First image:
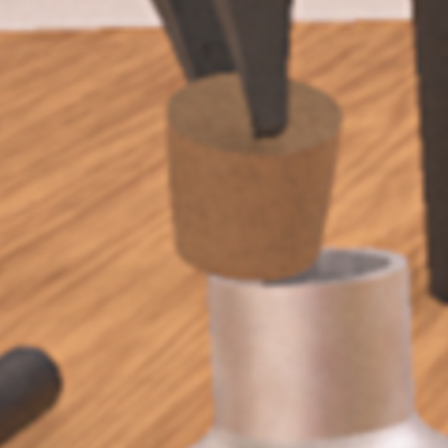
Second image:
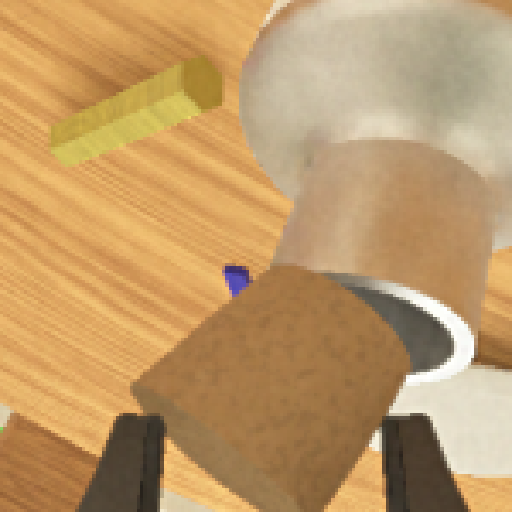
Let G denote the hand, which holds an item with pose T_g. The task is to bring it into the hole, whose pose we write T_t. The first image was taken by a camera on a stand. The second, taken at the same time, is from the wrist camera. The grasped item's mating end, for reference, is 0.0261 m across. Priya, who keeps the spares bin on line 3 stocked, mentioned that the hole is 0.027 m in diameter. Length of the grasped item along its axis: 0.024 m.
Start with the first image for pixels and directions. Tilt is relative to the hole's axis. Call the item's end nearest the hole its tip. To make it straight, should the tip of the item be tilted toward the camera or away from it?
The tip should be tilted 19° toward the camera.
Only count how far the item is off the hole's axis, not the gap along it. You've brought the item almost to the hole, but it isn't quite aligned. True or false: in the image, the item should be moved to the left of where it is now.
False
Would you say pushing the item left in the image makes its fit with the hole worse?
Yes
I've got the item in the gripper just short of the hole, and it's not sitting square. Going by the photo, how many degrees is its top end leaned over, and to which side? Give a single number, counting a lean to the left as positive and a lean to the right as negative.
-5°
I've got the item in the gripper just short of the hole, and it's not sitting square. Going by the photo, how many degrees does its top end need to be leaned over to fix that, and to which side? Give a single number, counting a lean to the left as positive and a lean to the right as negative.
5°
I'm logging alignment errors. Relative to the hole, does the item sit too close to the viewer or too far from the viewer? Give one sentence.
It sits too close to the viewer.
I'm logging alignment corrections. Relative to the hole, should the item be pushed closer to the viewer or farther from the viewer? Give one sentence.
It should be pushed farther from the viewer.
